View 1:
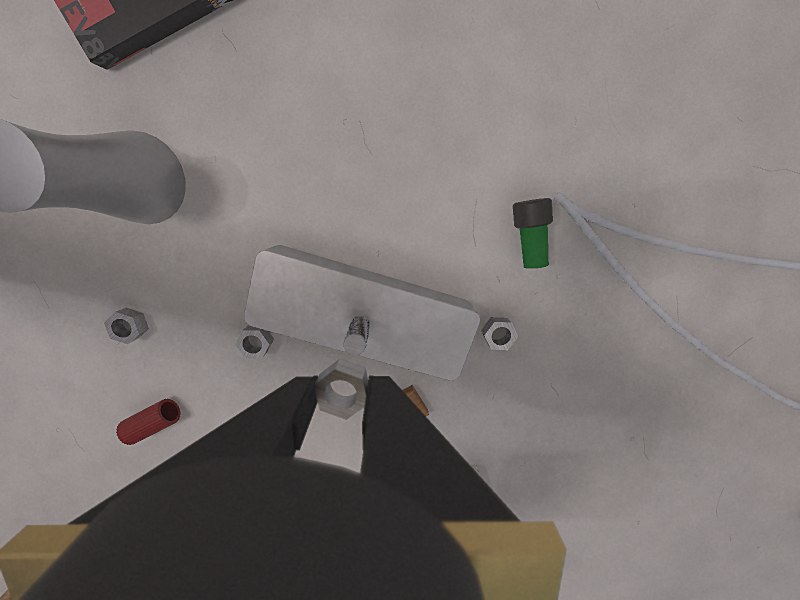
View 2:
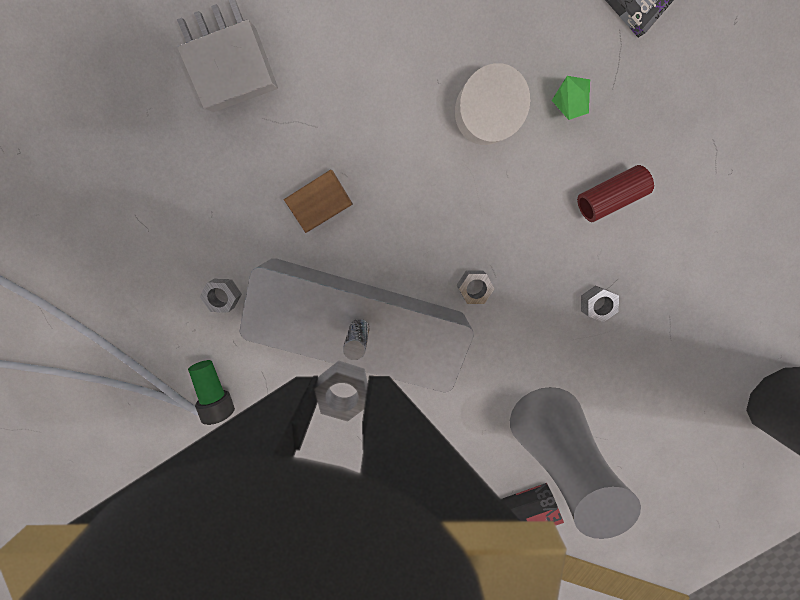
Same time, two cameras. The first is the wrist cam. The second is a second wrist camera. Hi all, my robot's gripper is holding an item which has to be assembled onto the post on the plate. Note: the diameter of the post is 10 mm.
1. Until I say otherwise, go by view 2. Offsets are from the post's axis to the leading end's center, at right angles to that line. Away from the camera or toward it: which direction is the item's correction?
Away from the camera.
